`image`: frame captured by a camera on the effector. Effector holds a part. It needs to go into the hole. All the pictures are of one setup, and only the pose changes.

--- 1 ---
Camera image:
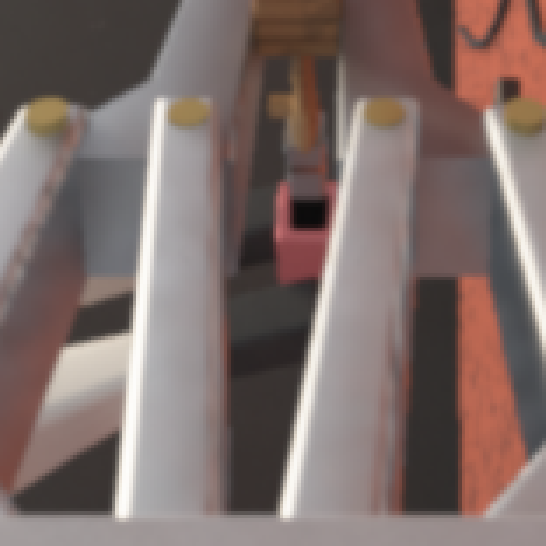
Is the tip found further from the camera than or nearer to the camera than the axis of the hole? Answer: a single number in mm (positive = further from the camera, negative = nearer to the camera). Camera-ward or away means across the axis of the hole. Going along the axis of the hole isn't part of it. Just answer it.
0.0
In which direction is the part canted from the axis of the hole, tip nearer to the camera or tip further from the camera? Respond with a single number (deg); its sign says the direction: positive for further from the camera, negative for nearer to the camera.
0
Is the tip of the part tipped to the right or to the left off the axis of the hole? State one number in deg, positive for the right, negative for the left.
0
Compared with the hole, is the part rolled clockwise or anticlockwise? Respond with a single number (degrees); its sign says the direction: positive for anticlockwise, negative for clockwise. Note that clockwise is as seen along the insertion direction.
0
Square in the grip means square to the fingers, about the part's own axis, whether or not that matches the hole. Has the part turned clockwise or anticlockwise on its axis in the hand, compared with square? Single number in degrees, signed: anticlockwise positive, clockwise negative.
0
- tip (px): [308, 181]
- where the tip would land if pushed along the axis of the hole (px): [309, 210]

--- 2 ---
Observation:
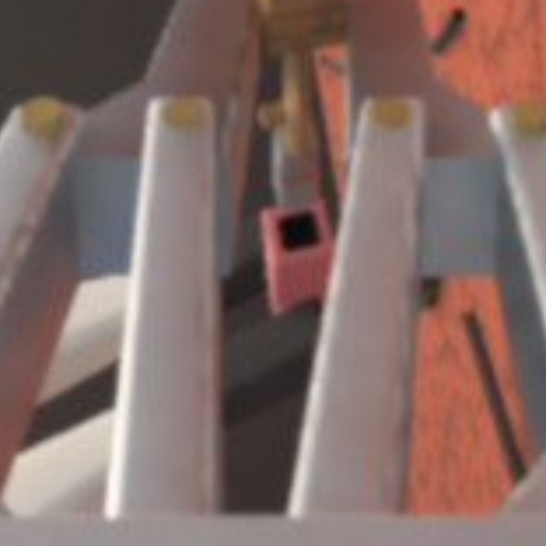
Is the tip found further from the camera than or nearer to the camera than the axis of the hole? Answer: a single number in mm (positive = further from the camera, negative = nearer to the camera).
-0.3
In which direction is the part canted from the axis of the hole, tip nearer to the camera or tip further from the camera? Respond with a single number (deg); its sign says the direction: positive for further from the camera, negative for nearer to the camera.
-1
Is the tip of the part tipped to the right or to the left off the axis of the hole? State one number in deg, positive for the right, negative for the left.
-2
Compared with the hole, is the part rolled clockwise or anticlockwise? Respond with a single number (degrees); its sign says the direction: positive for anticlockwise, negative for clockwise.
0
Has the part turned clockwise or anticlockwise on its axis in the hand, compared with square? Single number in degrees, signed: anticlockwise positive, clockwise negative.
14
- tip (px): [296, 193]
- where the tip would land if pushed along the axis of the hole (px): [298, 232]

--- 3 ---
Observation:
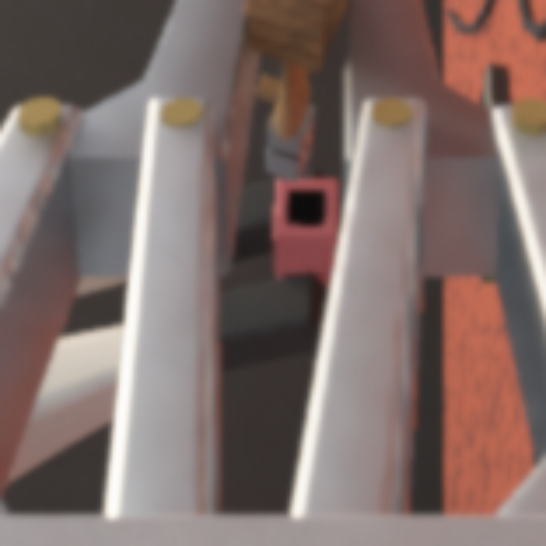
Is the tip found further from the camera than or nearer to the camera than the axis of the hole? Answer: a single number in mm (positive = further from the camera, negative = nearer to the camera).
2.0
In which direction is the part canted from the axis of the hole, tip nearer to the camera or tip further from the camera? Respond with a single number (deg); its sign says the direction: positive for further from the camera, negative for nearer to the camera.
5
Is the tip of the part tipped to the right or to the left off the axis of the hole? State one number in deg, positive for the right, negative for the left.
-3
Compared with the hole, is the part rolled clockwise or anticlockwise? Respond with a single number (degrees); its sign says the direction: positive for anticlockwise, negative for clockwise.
-18
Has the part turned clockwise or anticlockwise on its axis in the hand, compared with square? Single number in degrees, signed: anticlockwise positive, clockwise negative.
-18
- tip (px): [287, 161]
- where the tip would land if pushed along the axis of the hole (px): [289, 196]
